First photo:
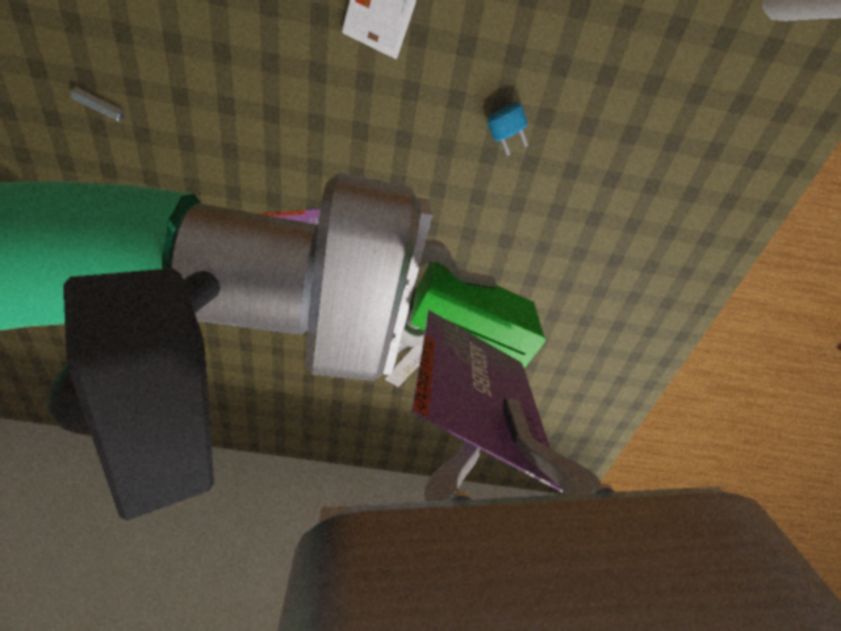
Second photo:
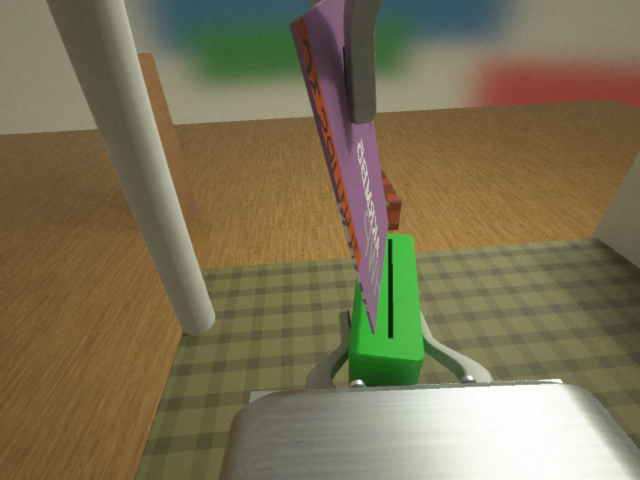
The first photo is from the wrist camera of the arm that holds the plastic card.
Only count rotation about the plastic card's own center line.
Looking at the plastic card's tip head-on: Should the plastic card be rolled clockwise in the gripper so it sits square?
yes
